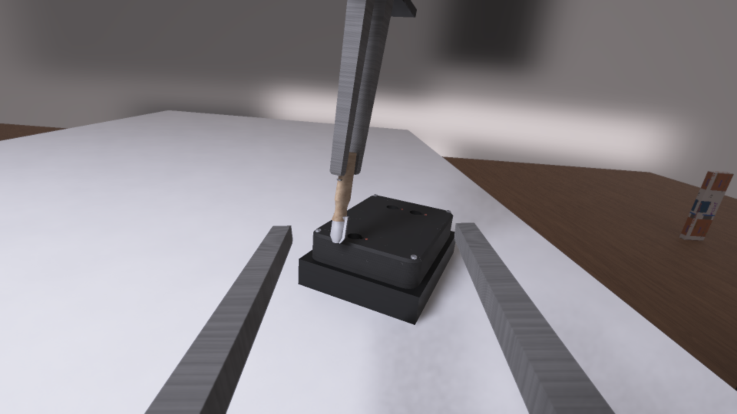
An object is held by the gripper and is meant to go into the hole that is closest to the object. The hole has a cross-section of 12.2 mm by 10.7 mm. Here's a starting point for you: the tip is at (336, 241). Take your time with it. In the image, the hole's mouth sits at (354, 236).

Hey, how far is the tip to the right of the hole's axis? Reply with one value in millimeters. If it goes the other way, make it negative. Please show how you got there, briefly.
Tip at (336, 241), hole at (354, 236)
Gap along the axis ≈ 2.6 mm
Pushed straight in, it lands at (335, 245)
Its miss has a component of 17.8 px left
Scale that way ≈ 1.41 px/mm
Offset = 17.8 / 1.41 = 12.6 mm
=> -12.6
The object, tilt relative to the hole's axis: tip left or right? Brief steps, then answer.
Tip at (336, 241)
50 mm back along its center line: (347, 169)
If it were straight, that would be at (340, 170)
The difference has a component of 6.2 px right
At about 1.56 px/mm, that's 6.2 / 1.56 = 4.0 mm
Its back end leans asin(4.0 / 50) = 5° that way, so its tip points left
=> Left
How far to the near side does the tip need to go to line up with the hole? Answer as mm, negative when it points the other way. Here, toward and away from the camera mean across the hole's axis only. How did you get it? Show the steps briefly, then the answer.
Tip at (336, 241), hole at (354, 236)
Gap along the axis ≈ 2.6 mm
Pushed straight in, it lands at (335, 245)
Its miss has a component of 10.3 px to the near side
Scale that way ≈ 0.6 px/mm
Offset = 10.3 / 0.6 = 17.2 mm
=> -17.2
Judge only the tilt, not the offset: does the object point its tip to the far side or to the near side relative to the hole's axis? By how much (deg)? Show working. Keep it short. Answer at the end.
If it were straight, the object would be seen about 64° from end-on
It's seen about 72° from end-on
Its back end leans 72 - 64 = 8° to the far side, so its tip points to the near side
=> 8 degrees to the near side
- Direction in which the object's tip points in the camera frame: [-0.16, 0.96, 0.21]
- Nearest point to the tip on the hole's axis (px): (354, 233)
